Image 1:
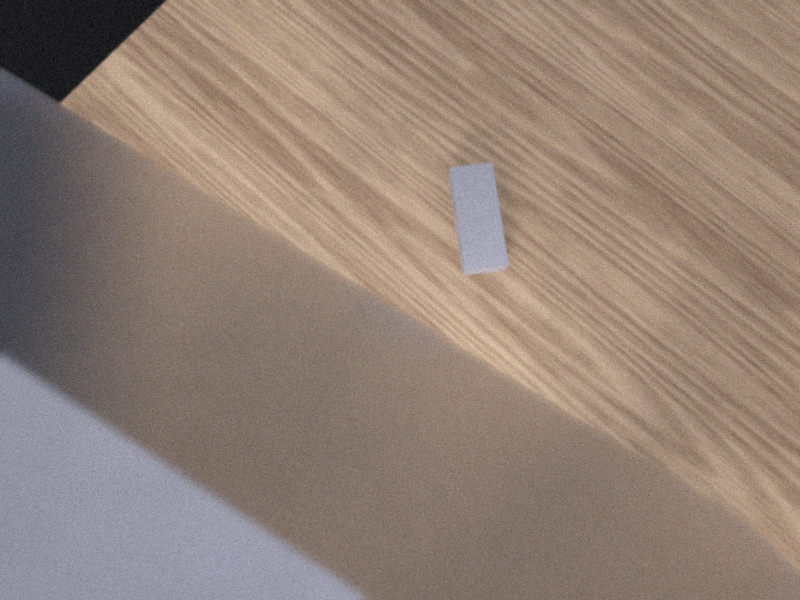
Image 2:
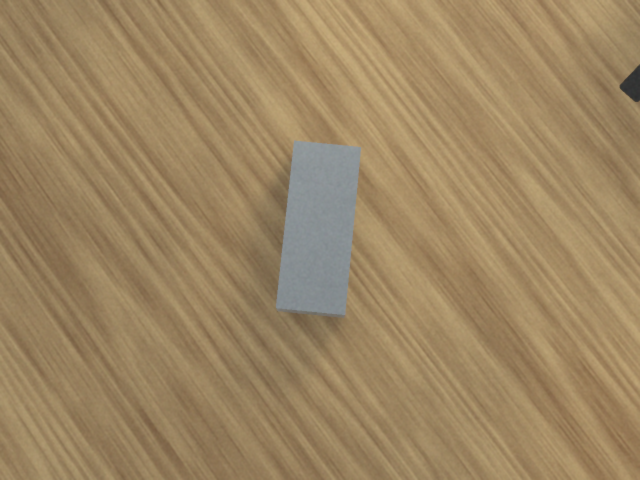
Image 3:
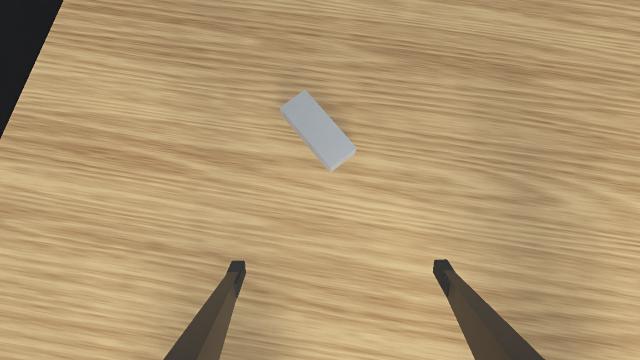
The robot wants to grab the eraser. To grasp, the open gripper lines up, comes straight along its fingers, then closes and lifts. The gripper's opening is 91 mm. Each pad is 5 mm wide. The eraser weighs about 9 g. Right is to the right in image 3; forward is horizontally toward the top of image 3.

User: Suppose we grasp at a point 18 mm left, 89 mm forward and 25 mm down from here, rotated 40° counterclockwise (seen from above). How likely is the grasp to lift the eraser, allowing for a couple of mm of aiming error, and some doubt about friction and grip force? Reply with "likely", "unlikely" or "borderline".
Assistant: likely
